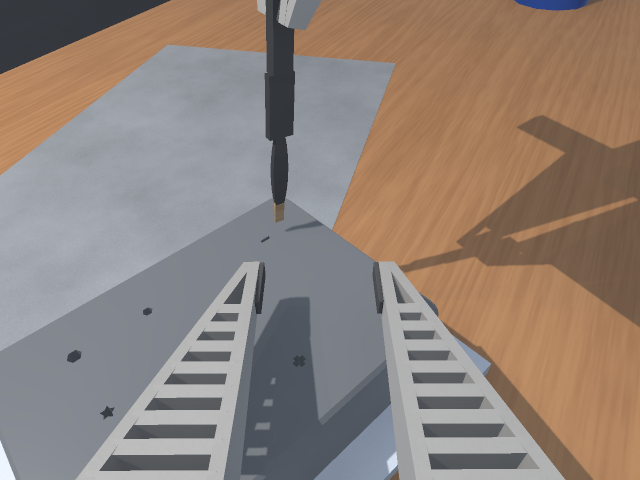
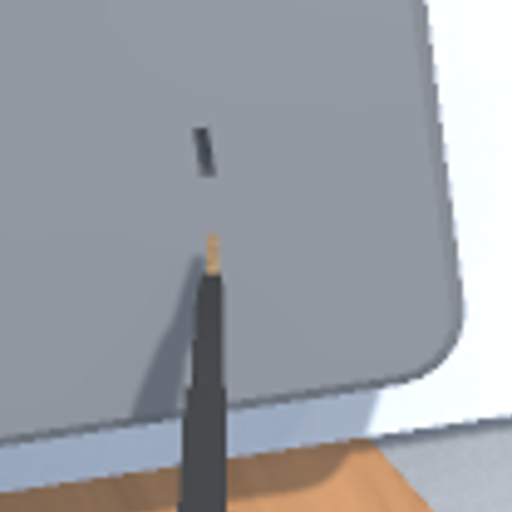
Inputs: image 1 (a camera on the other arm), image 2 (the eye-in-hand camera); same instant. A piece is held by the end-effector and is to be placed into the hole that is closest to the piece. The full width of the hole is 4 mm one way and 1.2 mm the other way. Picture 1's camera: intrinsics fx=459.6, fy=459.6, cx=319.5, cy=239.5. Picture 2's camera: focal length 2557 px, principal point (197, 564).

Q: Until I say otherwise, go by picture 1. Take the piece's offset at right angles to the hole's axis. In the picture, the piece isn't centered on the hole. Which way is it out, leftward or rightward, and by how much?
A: Rightward, 6 mm
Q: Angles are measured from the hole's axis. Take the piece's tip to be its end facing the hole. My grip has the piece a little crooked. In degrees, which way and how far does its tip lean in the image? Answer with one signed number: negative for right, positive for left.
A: 6°
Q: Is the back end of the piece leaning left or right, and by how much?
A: Right, 6°
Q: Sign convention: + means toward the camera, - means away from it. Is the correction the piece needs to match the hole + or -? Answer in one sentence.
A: The correction is +.
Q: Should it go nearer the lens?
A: Yes
